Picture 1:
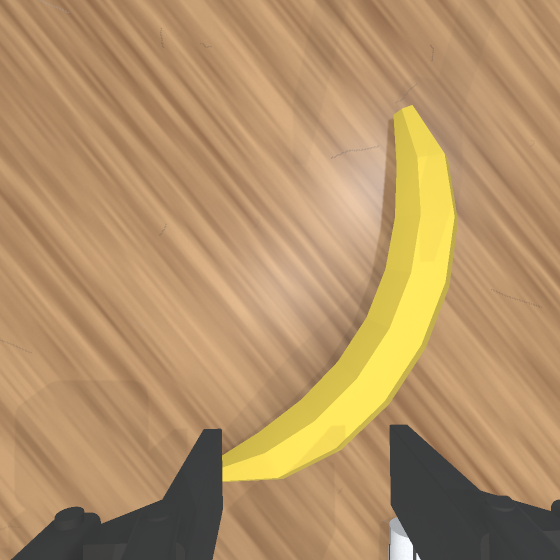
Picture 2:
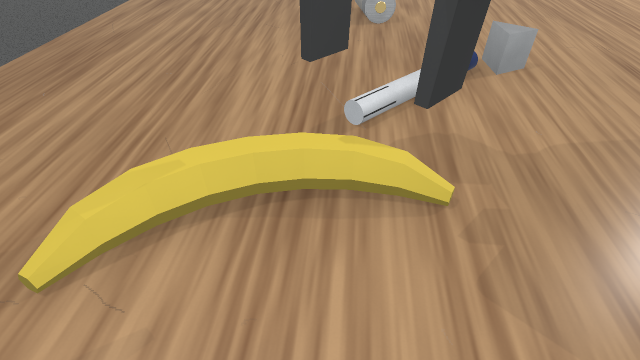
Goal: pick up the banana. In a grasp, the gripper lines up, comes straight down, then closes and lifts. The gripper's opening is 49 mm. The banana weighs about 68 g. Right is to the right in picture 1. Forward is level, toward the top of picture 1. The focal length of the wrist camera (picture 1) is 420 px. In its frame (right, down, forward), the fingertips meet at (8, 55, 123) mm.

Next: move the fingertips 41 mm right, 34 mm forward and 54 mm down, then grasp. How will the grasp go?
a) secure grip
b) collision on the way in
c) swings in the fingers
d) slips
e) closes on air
a

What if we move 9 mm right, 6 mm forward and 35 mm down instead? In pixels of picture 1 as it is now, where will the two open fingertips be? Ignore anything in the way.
(256, 411) and (386, 408)

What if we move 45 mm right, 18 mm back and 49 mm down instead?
(345, 457) and (463, 454)
